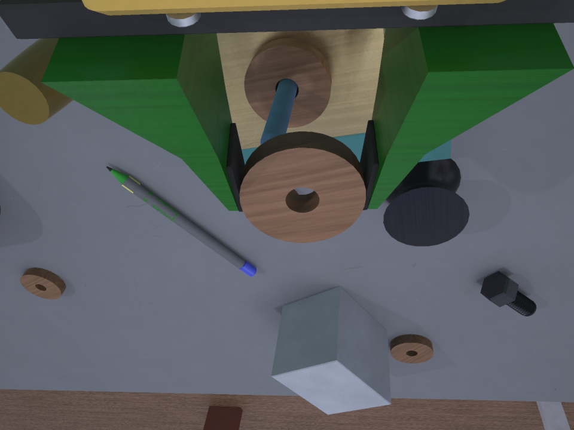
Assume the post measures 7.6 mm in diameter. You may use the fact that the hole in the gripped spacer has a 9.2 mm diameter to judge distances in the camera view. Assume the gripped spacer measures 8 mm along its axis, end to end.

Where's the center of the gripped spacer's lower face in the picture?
(302, 182)
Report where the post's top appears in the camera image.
(270, 146)
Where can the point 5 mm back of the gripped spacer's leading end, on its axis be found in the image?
(302, 193)
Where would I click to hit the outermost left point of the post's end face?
(264, 145)
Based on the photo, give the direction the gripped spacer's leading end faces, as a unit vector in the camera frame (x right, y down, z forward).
[0.02, -0.69, 0.72]
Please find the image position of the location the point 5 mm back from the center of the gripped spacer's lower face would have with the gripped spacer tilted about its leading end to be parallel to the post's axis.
(300, 193)
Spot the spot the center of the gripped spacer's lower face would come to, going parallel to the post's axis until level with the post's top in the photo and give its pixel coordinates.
(308, 146)
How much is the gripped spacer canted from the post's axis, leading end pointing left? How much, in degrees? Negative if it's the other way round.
+6
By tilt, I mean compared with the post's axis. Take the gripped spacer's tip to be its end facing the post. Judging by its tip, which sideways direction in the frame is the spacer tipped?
Left
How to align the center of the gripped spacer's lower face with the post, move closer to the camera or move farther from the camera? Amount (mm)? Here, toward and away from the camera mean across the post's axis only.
Farther, 3.0 mm
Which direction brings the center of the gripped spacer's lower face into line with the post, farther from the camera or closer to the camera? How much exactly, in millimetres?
Farther, 3.0 mm
